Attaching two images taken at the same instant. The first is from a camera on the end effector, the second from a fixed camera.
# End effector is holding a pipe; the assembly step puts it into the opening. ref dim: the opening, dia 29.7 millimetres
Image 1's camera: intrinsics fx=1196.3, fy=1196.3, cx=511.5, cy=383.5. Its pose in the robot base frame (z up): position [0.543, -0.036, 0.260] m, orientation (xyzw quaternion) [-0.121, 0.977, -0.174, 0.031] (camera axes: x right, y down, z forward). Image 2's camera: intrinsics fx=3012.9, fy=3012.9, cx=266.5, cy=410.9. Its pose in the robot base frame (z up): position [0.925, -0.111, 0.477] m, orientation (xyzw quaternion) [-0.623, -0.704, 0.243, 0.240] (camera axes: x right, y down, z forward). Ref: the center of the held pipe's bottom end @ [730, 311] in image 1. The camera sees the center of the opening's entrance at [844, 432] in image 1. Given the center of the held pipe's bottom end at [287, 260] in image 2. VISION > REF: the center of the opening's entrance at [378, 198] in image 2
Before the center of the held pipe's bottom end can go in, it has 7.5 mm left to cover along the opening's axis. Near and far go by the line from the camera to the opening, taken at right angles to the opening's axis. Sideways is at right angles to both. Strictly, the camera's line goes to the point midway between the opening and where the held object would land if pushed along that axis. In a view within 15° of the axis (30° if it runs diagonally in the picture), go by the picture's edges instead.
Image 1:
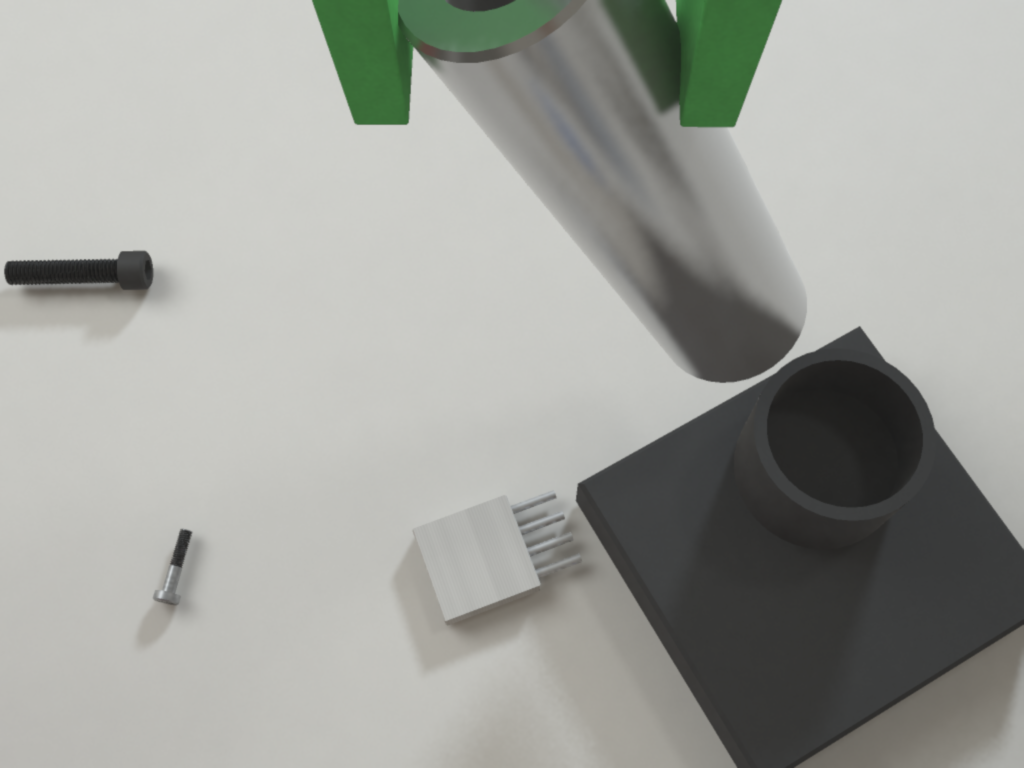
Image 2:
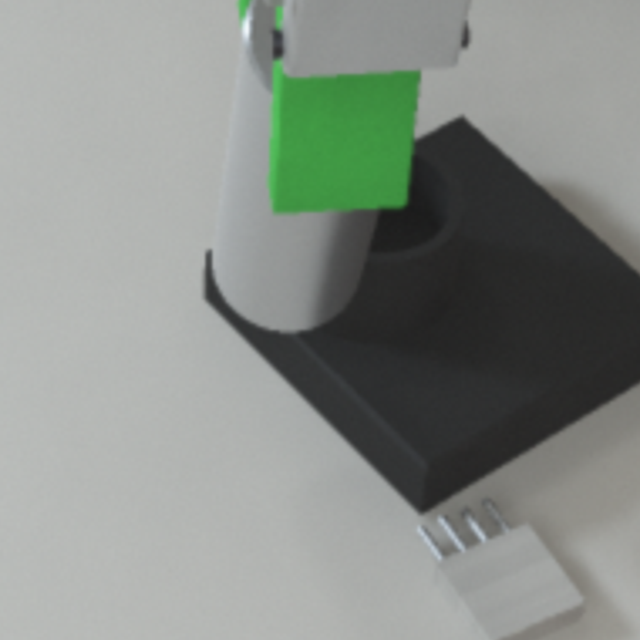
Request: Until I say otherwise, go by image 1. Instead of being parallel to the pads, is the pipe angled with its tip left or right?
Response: Right
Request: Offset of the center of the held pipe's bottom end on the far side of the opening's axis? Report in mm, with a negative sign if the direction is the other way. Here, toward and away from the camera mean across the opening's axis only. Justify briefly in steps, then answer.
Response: Image 1: tip at [730, 311], opening at [844, 432]
Image 2: tip at [287, 260], opening at [378, 198]
Let g be the gap along the axis, d the offset away from image 1's camera, and s the offset to the right in image 1
s ≈ -29.7 mm
In image 1 it looks 5.7 mm out along the axis: 0.39 g + 0.91 d + 0.15 s = 5.7
In image 2 it looks -13.4 mm out along the axis: 0.7 g + 0.22 d + 0.68 s = -13.4
Solving: g = 7.2 mm, d = 8.1 mm
So: 8.1
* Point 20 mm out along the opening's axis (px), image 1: [872, 396]
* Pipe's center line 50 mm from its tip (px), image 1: [650, 187]
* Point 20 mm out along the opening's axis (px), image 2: [385, 127]
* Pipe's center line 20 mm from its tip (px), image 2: [294, 224]
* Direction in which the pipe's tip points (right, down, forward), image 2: [-0.06, 0.29, 0.95]
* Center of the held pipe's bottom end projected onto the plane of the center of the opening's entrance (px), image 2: [285, 286]
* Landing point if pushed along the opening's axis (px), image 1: [725, 327]
